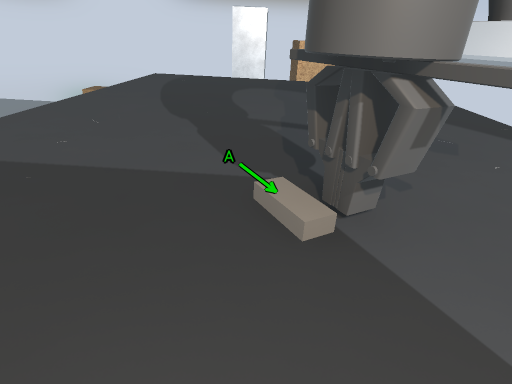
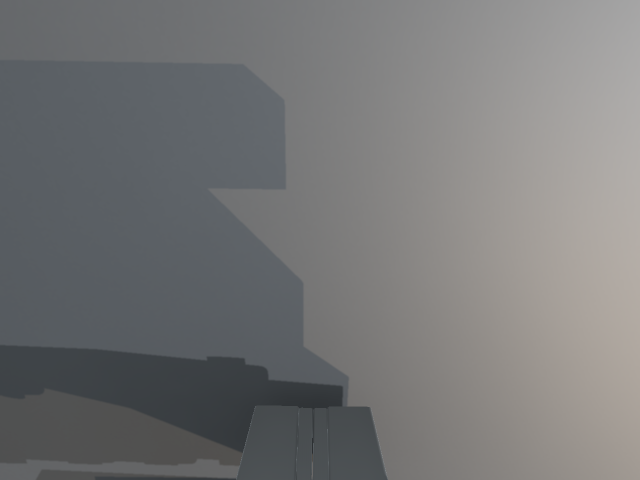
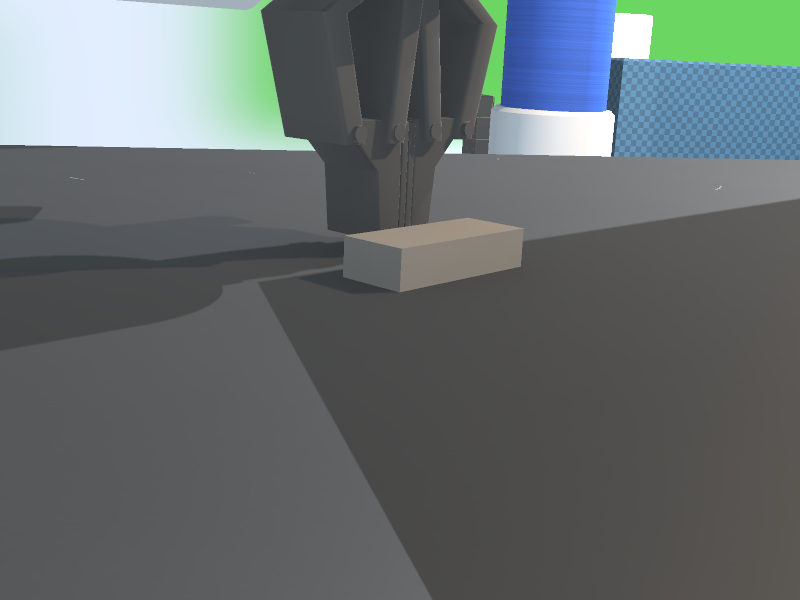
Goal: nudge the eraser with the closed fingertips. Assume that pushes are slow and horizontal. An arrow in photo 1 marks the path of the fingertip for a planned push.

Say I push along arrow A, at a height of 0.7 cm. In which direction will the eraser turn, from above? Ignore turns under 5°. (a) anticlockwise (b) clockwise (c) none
c

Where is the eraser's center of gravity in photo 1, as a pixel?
(291, 205)
